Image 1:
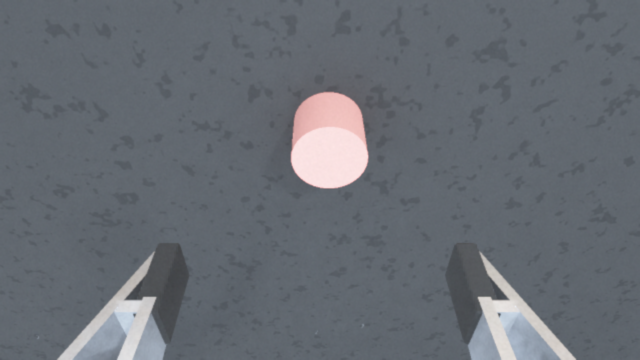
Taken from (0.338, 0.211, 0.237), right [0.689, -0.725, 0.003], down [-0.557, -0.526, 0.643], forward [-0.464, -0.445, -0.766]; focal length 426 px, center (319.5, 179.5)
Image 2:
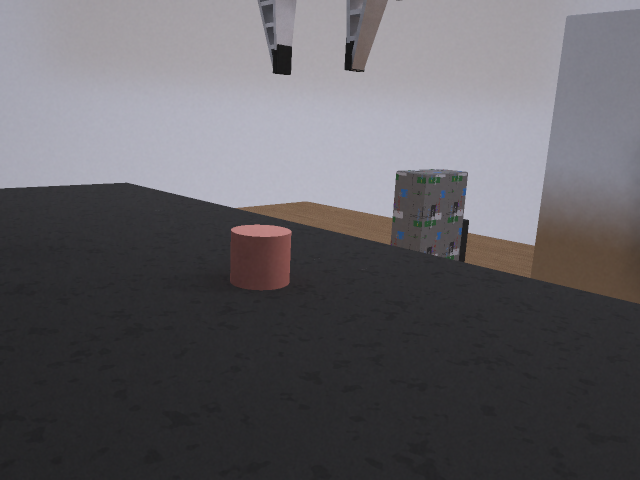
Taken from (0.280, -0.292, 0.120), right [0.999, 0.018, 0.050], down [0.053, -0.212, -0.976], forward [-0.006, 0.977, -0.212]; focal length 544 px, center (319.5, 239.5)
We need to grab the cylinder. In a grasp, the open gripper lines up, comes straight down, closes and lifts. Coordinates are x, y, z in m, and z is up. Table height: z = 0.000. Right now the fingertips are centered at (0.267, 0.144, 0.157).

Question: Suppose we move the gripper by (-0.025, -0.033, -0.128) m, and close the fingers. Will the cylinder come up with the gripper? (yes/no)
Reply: yes

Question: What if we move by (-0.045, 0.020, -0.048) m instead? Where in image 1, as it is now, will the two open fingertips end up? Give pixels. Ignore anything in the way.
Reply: (110, 196) and (300, 196)

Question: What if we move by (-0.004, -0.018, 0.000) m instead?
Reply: (228, 291) and (472, 291)

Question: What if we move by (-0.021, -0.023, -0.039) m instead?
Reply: (229, 232) and (417, 232)

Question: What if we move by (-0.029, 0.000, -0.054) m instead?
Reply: (179, 190) and (362, 190)

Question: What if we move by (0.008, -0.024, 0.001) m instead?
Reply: (267, 282) and (518, 282)

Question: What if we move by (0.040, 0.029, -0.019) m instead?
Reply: (190, 74) and (494, 75)

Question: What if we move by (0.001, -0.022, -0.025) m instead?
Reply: (257, 231) and (471, 231)
